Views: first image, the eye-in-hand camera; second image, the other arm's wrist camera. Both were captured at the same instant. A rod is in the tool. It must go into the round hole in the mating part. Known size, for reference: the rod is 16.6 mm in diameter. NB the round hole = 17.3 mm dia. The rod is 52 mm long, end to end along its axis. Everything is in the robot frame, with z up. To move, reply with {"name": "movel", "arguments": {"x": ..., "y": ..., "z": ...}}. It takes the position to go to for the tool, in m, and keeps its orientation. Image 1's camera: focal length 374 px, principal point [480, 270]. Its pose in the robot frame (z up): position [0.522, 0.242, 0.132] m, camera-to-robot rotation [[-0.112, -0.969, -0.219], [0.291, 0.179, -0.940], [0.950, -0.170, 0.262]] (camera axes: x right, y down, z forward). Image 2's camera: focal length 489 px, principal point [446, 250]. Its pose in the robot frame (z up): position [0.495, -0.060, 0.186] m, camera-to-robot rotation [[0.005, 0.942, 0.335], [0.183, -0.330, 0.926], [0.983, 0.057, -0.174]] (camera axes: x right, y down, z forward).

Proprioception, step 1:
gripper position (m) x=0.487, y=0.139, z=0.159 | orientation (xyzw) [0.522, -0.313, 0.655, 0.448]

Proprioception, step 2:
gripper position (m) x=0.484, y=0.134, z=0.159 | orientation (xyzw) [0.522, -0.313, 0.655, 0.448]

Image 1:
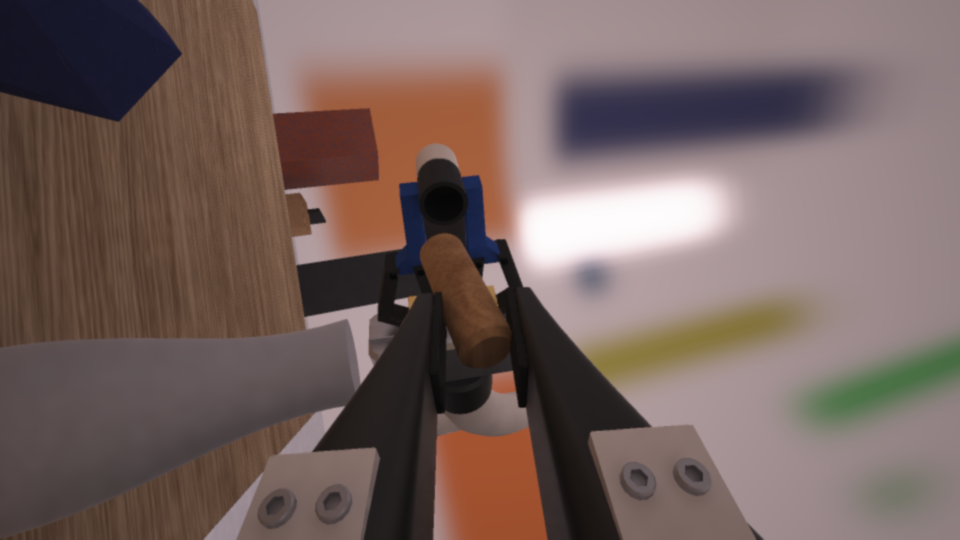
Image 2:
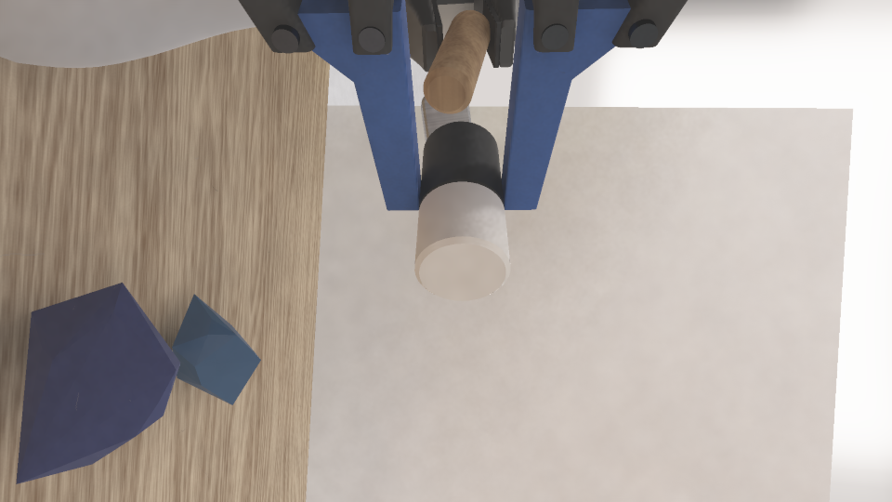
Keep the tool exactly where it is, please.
{"name": "movel", "arguments": {"x": 0.484, "y": 0.134, "z": 0.159}}
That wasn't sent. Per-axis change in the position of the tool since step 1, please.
x=-0.003, y=-0.005, z=0.000
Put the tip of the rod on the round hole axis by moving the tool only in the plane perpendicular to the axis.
{"name": "movel", "arguments": {"x": 0.486, "y": 0.136, "z": 0.163}}
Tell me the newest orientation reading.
[0.522, -0.313, 0.655, 0.448]
